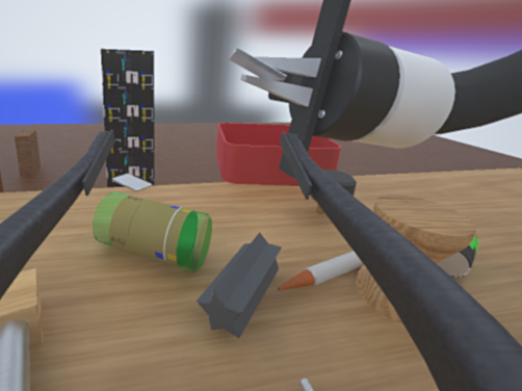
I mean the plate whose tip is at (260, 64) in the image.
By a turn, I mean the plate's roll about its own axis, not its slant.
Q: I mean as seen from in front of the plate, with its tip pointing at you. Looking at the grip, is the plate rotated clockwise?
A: Yes
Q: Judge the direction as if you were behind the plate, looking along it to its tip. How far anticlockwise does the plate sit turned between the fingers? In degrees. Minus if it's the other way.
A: +18
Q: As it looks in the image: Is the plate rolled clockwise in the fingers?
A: Yes
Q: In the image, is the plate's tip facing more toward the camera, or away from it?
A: Toward
